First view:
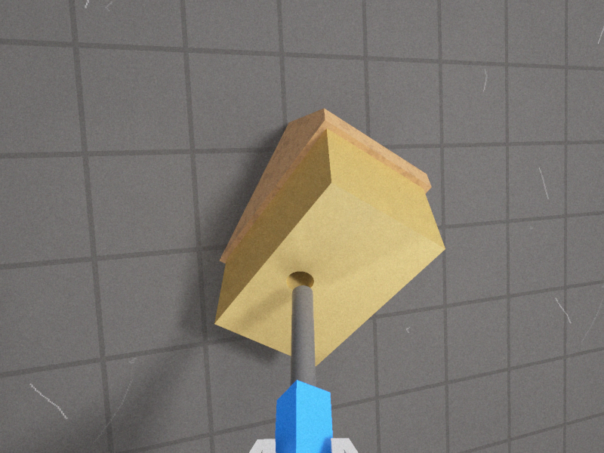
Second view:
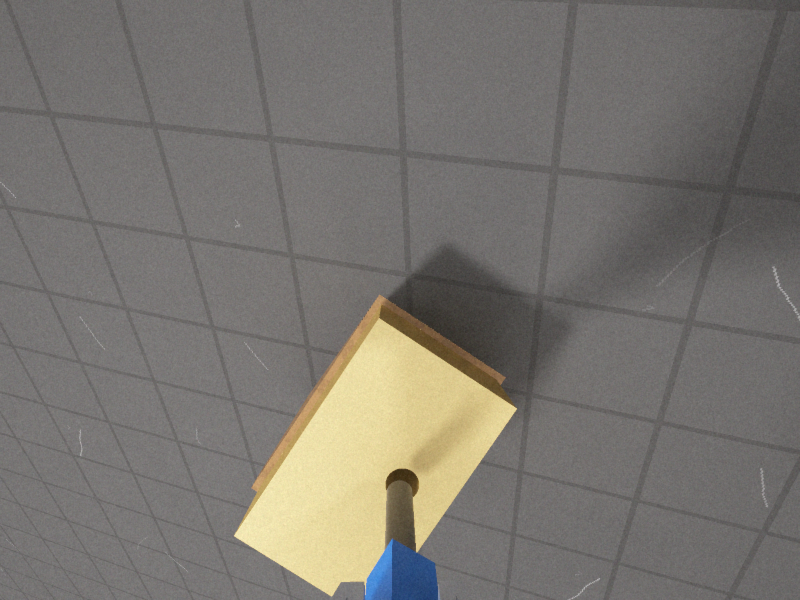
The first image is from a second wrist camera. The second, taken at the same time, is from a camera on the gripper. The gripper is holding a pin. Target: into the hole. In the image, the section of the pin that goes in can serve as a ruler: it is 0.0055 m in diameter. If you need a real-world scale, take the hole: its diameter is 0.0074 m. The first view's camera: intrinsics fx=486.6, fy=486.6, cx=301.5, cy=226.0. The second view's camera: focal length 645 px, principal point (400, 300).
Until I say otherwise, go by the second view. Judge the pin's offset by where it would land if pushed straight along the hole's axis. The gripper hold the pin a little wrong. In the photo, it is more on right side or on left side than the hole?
Left side
